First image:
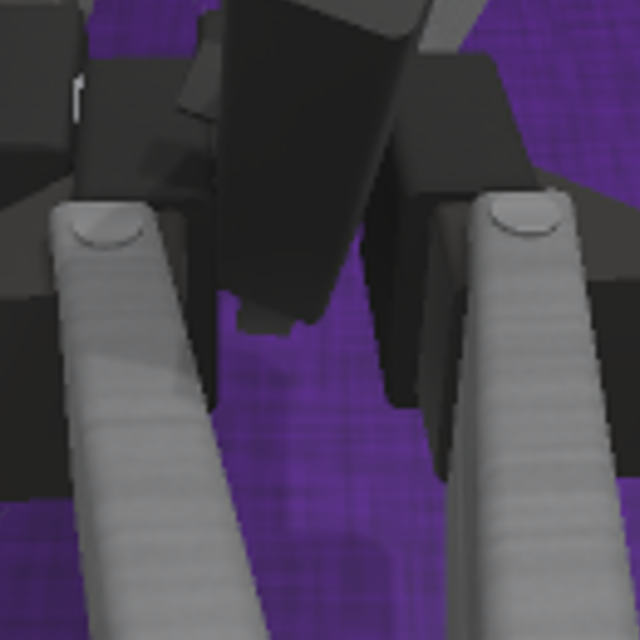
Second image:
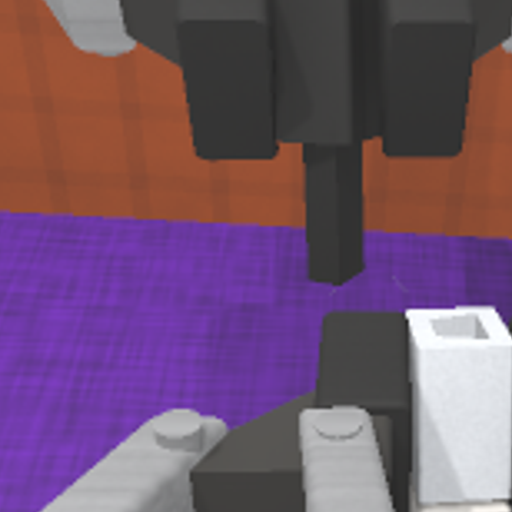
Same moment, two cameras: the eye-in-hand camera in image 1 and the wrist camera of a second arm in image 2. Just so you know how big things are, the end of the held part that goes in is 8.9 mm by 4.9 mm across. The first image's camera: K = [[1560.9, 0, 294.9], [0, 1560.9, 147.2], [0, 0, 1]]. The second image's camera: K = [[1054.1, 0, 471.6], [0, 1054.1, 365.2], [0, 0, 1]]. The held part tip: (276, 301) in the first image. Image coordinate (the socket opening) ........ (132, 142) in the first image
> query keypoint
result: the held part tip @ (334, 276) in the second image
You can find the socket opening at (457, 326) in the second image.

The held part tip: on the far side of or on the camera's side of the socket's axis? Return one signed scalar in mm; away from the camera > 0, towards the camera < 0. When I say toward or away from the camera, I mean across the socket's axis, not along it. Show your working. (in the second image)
The second image: tip at (334, 276), socket at (457, 326)
The first image: tip at (276, 301), socket at (132, 142)
Let g be the gap along the axis, d the offset away from the second image's camera, and s the offset to the right in the second image
s ≈ -14.9 mm
In the second image it looks 6.3 mm out along the axis: 0.96 g + 0.29 d + 0.02 s = 6.3
In the first image it looks -16.4 mm out along the axis: 0.36 g - 0.92 d + 0.15 s = -16.4
Solving: g = 2.0 mm, d = 16.2 mm
Final answer: 16.2
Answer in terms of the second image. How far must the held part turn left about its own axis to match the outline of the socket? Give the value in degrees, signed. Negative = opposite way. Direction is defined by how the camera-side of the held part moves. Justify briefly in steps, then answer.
Across its tip, its midline runs from (317, 275) to (352, 278)
Matched to the socket, that would run from (315, 277) to (354, 276)
So it's rolled about 24° left
Final answer: -24
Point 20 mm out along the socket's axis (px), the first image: (124, 61)
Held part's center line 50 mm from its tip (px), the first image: (315, 101)
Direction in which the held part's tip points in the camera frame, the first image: [-0.06, 0.35, 0.93]
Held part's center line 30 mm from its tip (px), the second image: (326, 33)
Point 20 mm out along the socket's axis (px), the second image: (459, 152)
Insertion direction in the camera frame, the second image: [-0.01, 0.94, 0.33]
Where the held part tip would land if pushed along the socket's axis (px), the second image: (335, 291)
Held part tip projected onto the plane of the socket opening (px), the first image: (274, 306)
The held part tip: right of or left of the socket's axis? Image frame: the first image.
Right
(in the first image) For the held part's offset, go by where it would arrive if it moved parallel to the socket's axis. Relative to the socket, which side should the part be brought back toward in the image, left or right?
Left
